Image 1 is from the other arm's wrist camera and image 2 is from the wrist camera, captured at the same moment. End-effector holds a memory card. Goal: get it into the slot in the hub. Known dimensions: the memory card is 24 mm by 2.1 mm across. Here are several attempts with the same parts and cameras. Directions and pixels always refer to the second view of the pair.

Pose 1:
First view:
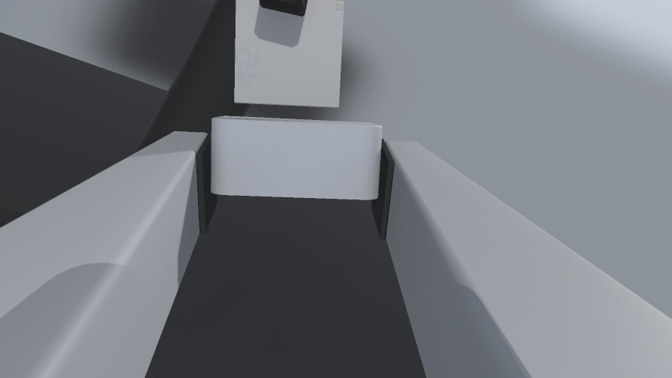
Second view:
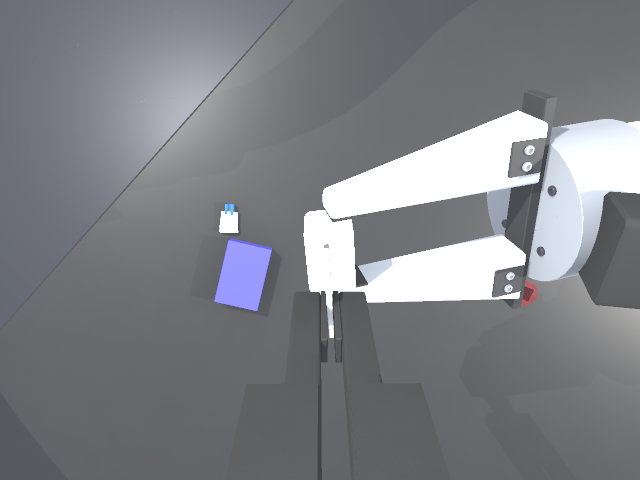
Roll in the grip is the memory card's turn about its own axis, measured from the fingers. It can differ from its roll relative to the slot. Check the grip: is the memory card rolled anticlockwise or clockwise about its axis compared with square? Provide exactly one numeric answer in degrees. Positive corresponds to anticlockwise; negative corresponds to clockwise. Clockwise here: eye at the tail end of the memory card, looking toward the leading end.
+4
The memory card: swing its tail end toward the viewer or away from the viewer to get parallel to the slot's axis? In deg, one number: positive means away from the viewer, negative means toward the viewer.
0
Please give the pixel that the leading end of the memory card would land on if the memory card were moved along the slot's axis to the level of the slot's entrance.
[327, 266]
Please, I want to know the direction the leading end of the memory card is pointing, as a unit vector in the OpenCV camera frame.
[-0.01, -0.51, 0.86]

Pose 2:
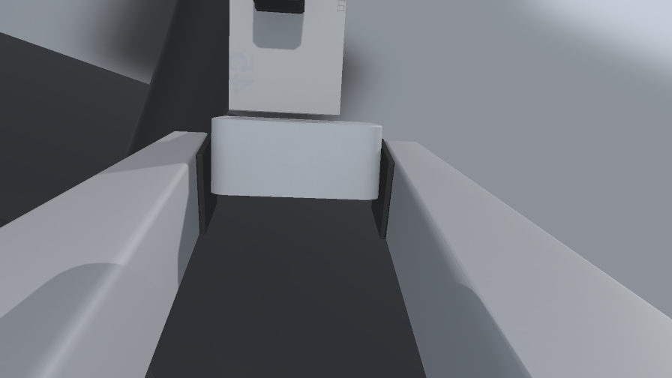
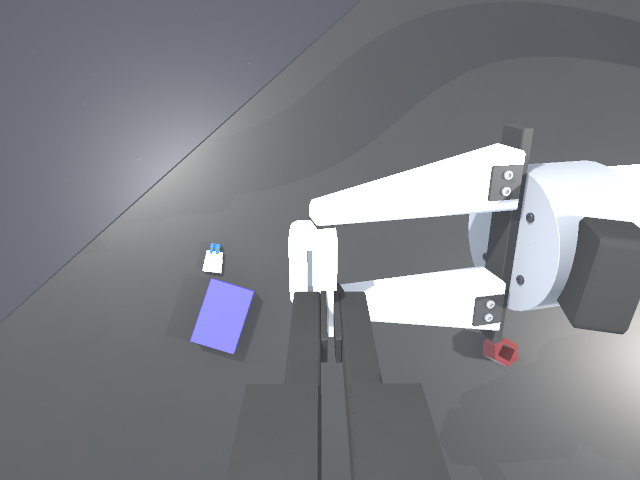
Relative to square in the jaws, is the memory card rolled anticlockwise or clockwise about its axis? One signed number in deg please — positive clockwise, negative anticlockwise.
0
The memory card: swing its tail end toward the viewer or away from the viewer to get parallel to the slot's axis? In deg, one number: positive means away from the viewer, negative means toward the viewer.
0
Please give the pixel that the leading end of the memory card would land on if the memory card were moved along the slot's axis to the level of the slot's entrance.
[325, 275]
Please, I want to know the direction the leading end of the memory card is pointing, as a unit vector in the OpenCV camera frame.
[-0.06, -0.36, 0.93]
